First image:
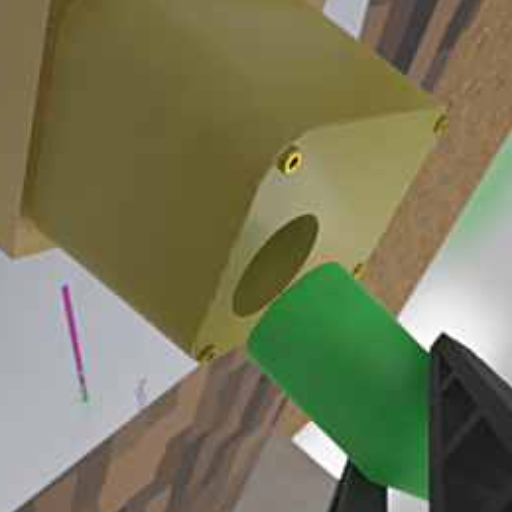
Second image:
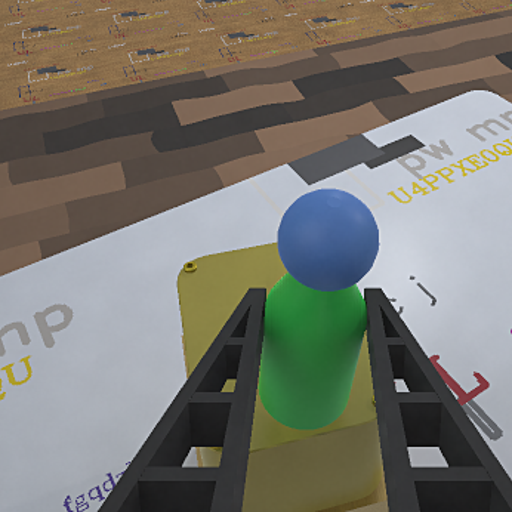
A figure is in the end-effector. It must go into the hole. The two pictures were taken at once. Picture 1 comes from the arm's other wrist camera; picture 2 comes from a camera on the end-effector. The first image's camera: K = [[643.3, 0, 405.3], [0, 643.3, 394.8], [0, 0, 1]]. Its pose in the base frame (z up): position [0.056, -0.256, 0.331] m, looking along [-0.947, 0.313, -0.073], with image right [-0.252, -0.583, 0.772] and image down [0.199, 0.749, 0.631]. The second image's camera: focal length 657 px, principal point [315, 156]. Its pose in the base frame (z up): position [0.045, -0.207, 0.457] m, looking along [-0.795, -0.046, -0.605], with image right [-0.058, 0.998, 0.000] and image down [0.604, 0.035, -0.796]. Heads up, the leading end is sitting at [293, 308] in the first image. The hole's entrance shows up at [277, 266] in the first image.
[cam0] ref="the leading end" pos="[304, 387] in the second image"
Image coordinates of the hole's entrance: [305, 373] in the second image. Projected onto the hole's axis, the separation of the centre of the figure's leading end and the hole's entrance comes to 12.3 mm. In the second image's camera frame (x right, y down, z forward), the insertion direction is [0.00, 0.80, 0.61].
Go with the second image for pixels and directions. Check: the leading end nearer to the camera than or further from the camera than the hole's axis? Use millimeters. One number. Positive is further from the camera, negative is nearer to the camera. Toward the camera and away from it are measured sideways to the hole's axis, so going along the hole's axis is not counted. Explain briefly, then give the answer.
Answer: The second image: leading end at [304, 387], hole at [305, 373]
The first image: leading end at [293, 308], hole at [277, 266]
Let g be the gap along the axis, d the offset away from the second image's camera, and s the offset to the right in the second image
s ≈ -0.5 mm
In the second image it looks -3.9 mm out along the axis: 0.57 g + 0.82 d = -3.9
In the first image it looks 7.3 mm out along the axis: 0.94 g + 0.32 d + 0.12 s = 7.3
Solving: g = 12.4 mm, d = -13.4 mm
Final answer: -13.4

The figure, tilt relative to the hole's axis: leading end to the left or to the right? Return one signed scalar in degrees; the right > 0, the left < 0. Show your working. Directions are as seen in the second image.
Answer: Leading end at [304, 387]
50 mm back along its center line: [323, 267]
If it were straight, that would be at [301, 263]
The difference has a component of 21.7 px to the right
At about 4.26 px/mm, that's 21.7 / 4.26 = 5.1 mm
Its tail end leans asin(5.1 / 50) = 6° that way, so its leading end points to the left
Final answer: -6

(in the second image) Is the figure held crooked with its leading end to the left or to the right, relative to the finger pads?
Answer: left

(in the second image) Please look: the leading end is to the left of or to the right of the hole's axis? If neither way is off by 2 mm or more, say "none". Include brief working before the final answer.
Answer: Leading end at [304, 387], hole at [305, 373]
Gap along the axis ≈ 12.3 mm
Pushed straight in, it lands at [304, 412]
Its miss has a component of 1.7 px to the left
Scale that way ≈ 3.33 px/mm
Offset = 1.7 / 3.33 = 0.5 mm
Final answer: none

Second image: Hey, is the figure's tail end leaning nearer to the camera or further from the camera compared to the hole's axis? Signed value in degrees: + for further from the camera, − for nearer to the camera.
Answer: -1

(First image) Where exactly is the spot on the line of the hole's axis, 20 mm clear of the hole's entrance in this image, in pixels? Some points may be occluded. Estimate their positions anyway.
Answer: [347, 324]

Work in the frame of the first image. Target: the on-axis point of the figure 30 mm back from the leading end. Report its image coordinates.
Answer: [400, 416]

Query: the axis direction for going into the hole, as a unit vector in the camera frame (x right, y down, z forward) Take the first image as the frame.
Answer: [-0.77, -0.63, 0.07]

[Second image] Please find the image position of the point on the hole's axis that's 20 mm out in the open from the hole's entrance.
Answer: [304, 332]

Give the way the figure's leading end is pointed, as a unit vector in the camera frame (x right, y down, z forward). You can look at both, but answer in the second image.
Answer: [-0.10, 0.78, 0.62]

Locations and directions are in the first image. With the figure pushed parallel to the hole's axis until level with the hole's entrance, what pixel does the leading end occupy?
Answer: [246, 270]

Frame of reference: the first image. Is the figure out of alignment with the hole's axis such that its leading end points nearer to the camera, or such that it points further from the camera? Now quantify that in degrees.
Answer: nearer, 1°

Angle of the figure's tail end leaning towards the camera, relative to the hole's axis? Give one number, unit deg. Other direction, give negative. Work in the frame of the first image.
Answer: -1
